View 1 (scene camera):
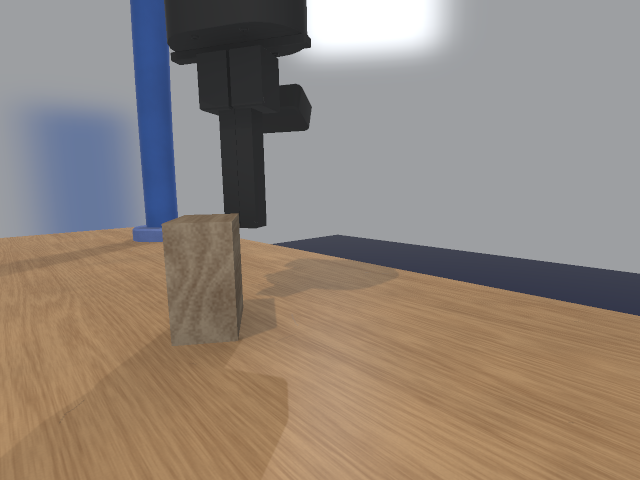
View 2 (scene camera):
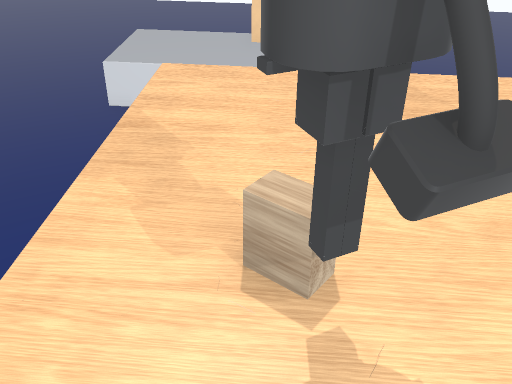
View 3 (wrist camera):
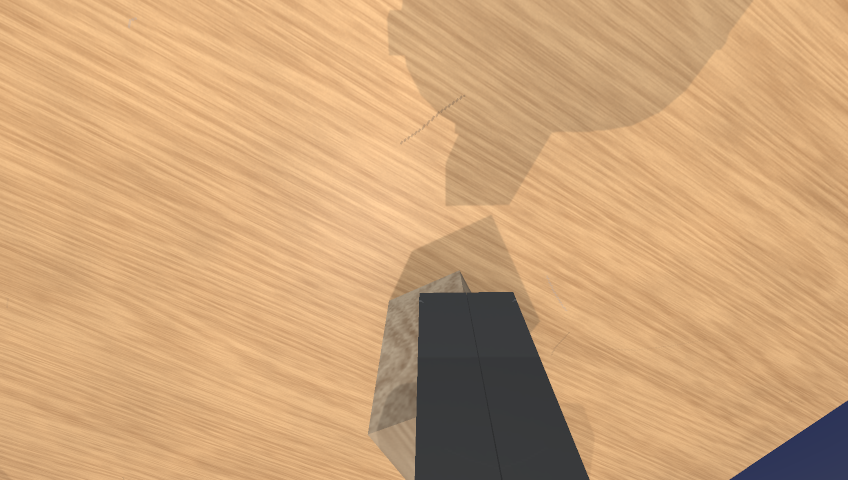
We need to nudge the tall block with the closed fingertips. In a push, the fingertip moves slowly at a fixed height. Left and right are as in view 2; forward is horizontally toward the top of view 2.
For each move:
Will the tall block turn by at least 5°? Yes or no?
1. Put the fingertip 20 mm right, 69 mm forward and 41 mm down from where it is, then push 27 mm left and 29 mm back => Yes
